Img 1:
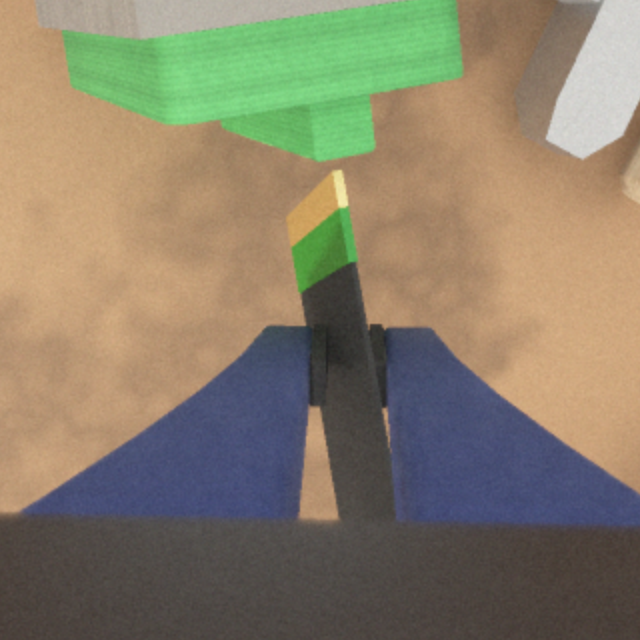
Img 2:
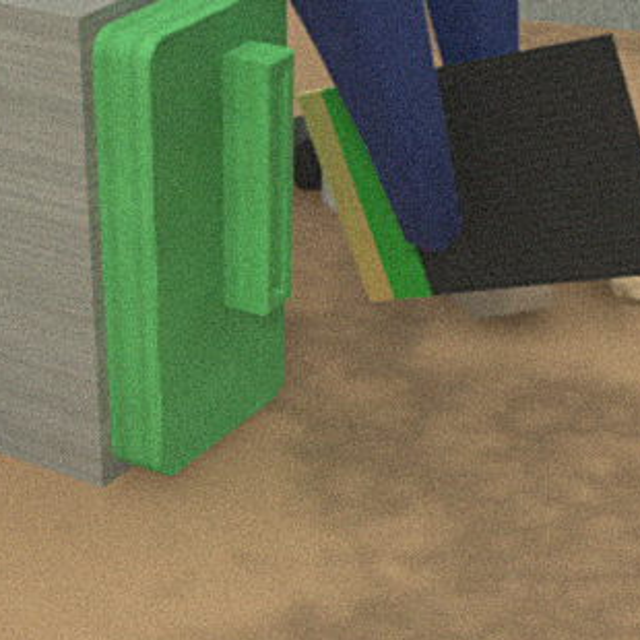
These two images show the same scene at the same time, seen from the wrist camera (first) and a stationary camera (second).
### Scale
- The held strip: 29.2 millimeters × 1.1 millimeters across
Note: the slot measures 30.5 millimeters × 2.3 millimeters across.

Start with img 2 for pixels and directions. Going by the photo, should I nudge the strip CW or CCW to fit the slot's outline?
Nudge it 6° CW.

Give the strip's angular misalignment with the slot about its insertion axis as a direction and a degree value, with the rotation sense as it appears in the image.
anticlockwise 6 deg

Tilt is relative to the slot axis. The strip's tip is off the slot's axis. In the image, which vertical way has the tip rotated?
Down

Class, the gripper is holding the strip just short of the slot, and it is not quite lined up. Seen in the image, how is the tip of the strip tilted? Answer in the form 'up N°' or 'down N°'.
down 16°

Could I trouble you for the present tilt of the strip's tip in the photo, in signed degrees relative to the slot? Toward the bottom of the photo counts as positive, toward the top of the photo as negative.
+16°

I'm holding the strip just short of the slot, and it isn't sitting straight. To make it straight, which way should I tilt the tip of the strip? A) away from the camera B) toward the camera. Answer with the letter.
B

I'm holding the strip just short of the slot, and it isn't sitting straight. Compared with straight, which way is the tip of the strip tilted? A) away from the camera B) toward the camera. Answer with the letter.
A

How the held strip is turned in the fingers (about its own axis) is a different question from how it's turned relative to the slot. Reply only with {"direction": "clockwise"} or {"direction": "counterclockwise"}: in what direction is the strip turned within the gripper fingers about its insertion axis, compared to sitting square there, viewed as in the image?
{"direction": "clockwise"}

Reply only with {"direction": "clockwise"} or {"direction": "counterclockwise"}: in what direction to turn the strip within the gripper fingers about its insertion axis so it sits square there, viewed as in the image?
{"direction": "counterclockwise"}

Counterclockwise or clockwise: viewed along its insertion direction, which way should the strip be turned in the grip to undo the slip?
It should be turned counterclockwise in the grip.

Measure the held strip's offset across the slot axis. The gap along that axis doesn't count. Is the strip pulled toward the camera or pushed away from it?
pushed

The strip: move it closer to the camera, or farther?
Closer
